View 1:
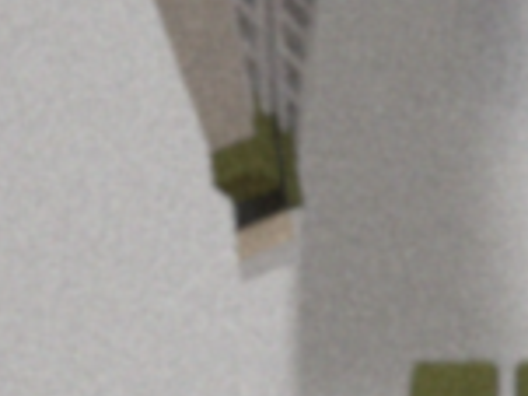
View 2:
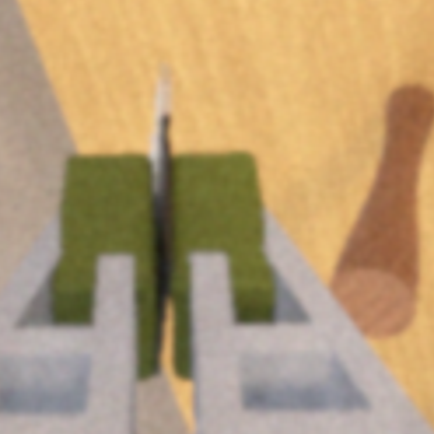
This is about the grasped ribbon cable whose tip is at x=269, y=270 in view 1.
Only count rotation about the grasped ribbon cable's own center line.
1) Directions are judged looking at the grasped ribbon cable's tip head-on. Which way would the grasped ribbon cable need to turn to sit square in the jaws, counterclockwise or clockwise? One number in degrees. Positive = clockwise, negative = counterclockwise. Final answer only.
6

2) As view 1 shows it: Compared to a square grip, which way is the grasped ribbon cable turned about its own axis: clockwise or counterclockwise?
counterclockwise

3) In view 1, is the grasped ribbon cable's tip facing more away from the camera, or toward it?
toward

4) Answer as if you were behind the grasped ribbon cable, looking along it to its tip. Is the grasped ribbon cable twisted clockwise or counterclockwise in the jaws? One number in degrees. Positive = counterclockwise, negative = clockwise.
-6

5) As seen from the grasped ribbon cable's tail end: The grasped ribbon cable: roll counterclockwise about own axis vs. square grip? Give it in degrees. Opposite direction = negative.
-6
